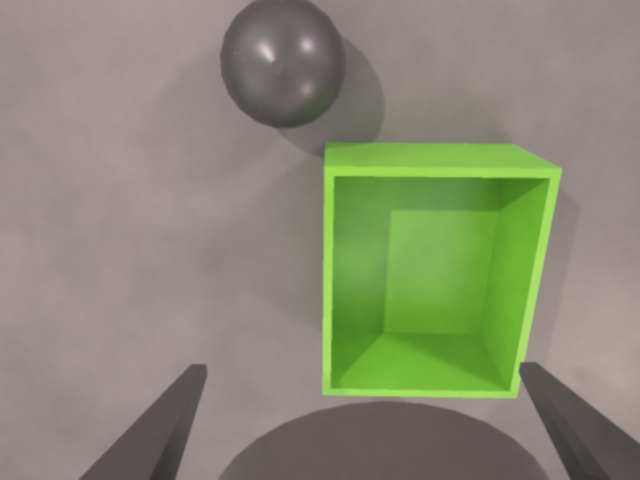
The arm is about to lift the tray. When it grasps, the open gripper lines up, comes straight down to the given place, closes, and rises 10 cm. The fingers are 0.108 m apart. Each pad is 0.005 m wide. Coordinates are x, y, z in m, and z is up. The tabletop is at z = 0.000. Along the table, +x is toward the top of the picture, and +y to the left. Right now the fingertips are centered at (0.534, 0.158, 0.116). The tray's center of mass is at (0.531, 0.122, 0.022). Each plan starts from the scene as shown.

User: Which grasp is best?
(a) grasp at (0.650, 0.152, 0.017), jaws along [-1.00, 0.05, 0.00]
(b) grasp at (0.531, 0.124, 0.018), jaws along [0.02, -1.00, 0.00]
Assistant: (b)

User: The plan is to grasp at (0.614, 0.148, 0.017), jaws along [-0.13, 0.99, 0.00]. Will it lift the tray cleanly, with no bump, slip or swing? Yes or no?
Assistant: No

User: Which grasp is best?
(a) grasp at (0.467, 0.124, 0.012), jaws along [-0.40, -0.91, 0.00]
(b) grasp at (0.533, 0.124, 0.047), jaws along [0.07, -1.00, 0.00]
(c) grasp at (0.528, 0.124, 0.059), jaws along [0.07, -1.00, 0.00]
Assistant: (b)

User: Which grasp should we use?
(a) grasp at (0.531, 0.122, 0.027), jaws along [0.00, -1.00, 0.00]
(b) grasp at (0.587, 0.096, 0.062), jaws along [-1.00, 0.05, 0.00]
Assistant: (a)

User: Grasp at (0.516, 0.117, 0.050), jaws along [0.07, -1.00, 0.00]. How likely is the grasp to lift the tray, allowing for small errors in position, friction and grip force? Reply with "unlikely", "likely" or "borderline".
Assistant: borderline

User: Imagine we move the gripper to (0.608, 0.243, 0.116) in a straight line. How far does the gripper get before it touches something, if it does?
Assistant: All the way
